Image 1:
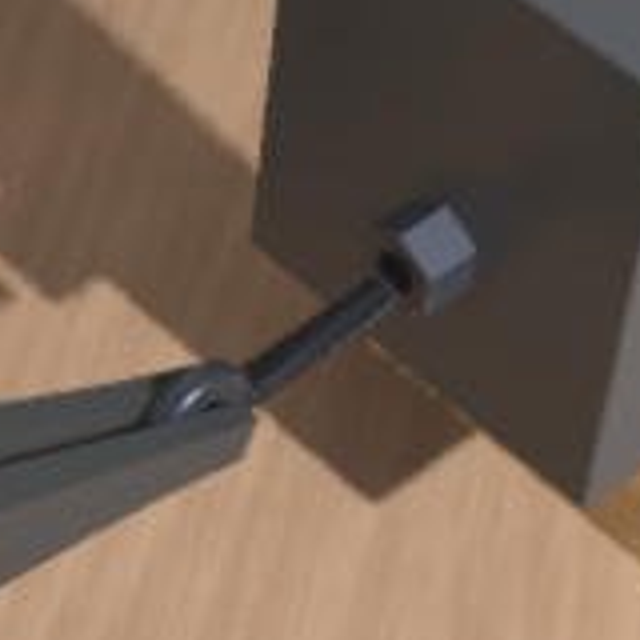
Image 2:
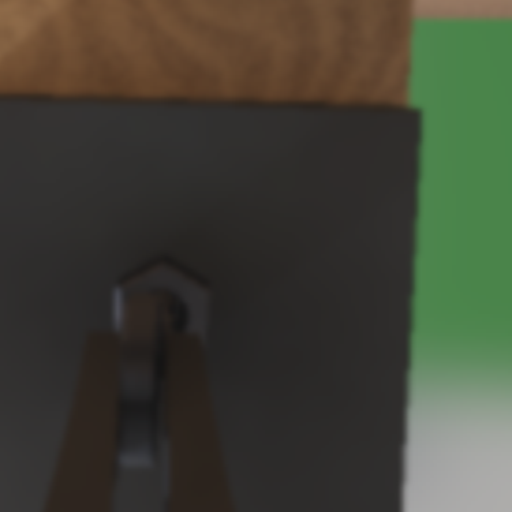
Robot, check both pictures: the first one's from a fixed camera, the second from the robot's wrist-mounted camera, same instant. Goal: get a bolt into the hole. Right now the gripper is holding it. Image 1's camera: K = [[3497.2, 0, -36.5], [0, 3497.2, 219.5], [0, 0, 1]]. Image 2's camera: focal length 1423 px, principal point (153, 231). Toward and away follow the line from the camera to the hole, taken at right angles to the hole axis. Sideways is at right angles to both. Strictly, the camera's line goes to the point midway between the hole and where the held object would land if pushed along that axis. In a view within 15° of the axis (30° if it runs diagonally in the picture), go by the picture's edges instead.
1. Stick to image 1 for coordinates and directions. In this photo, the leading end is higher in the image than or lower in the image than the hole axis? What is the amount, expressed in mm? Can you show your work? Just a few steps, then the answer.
Leading end at (382, 292), hole at (394, 273)
Gap along the axis ≈ 2.7 mm
Pushed straight in, it lands at (395, 283)
Its miss has a component of 9.3 px down in the image
Scale that way ≈ 6.94 px/mm
Offset = 9.3 / 6.94 = 1.3 mm
=> lower, 1.3 mm

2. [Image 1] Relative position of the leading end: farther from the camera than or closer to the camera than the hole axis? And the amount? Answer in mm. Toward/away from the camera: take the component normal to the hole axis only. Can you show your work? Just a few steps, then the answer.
Leading end at (382, 292), hole at (394, 273)
Gap along the axis ≈ 2.7 mm
Pushed straight in, it lands at (395, 283)
Its miss has a component of 4.8 px farther from the camera
Scale that way ≈ 3.76 px/mm
Offset = 4.8 / 3.76 = 1.3 mm
=> farther, 1.3 mm

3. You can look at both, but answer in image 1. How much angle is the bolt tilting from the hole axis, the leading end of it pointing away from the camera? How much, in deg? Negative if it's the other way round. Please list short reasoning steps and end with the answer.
If it were straight, the bolt would be seen about 57° from end-on
It's seen about 54° from end-on
Its rear end leans 57 - 54 = 3° closer to the camera, so its leading end points farther from the camera
=> 3
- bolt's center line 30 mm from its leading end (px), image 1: (239, 392)
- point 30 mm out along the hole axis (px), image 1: (244, 372)
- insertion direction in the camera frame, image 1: [0.76, -0.46, 0.46]
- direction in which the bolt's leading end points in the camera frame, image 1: [0.73, -0.46, 0.51]
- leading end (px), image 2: (159, 307)
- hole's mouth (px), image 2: (162, 316)
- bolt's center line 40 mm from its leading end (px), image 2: (140, 380)
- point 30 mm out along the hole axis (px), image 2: (160, 360)
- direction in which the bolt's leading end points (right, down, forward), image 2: [0.06, -0.15, 0.99]
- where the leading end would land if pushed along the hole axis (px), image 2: (159, 304)
